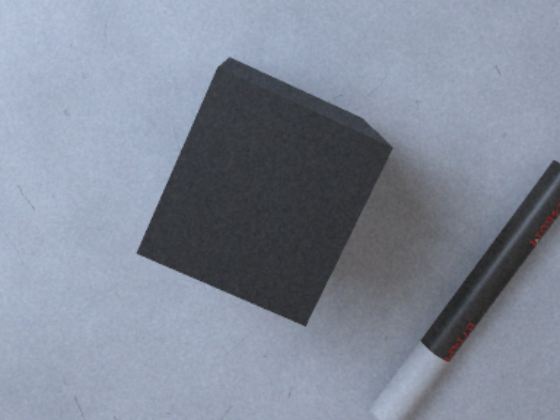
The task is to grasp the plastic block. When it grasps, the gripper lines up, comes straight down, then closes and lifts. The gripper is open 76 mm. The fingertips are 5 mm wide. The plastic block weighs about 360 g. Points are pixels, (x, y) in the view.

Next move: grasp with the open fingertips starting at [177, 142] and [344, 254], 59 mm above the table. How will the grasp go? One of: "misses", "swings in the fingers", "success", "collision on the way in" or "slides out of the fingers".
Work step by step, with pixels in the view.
Way in: clear.
The fingers overlap it by 31 mm from their tips.
Width at the pads: 65 mm
Once gripped, the pads press on it about 10° from head-on.
Weight: about 360 g
Center of mass: [263, 177], 5 mm horizontally from the middle of where it's gripped
The pads can hold that.
Answer: success
